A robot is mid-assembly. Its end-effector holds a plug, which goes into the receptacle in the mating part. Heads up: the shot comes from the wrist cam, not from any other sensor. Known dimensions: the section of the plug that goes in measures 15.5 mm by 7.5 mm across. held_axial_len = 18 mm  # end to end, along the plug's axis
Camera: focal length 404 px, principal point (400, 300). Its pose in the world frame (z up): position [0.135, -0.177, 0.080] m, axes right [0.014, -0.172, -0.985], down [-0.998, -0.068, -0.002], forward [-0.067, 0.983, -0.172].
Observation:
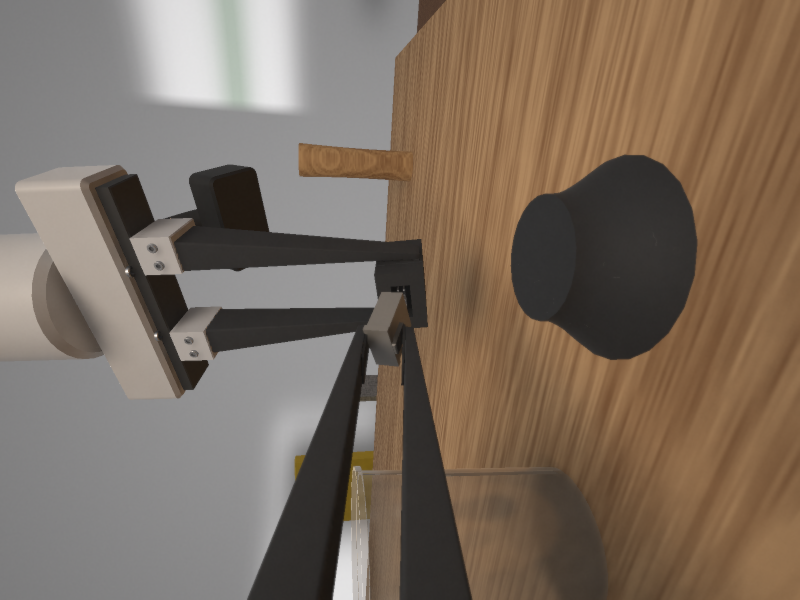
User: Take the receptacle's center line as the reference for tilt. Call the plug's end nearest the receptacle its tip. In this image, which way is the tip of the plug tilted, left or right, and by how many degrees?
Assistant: Right, 14 degrees
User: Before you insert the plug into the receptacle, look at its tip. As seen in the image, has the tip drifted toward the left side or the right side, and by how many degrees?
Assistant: The right side, 14 degrees
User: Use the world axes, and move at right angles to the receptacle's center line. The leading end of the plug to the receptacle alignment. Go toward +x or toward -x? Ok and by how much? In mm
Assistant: -x, 15.0 mm
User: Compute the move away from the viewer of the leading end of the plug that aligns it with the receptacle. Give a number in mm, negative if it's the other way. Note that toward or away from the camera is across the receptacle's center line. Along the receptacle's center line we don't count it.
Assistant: 16.9
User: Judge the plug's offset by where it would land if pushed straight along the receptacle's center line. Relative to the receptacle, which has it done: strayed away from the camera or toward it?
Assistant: toward
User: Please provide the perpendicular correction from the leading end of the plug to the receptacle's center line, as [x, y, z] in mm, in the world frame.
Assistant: [-15.0, 7.5, -2.7]
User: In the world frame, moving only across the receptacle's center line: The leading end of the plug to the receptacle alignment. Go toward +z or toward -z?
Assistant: -z
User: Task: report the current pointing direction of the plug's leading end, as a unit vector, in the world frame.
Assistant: [0.64, 0.67, -0.38]
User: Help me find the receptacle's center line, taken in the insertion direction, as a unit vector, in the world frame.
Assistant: [0.47, 0.87, -0.17]
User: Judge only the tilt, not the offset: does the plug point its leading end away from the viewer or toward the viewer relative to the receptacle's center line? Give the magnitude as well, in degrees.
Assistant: toward, 14 deg
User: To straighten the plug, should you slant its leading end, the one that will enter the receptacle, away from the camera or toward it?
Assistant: away
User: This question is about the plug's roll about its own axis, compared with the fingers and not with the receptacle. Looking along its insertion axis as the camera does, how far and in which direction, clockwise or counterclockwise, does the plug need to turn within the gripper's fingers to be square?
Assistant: It needs to turn 14° clockwise in the fingers.
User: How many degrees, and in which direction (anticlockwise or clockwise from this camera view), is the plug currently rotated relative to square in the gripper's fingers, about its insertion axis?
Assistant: 14°, anticlockwise
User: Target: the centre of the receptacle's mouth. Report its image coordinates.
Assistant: (402, 302)
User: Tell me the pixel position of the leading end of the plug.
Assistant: (397, 308)
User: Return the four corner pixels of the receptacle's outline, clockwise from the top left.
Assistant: (390, 286), (409, 285), (413, 316), (394, 318)
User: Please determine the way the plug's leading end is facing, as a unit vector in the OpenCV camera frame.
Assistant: [0.27, -0.69, 0.68]
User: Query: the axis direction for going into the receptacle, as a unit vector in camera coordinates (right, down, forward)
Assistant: [0.02, -0.52, 0.85]
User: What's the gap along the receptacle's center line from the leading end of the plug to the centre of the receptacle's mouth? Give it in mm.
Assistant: 31.3 mm
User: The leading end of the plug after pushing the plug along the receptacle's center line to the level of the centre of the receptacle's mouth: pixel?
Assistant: (399, 266)
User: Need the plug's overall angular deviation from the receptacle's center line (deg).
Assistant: 20 deg
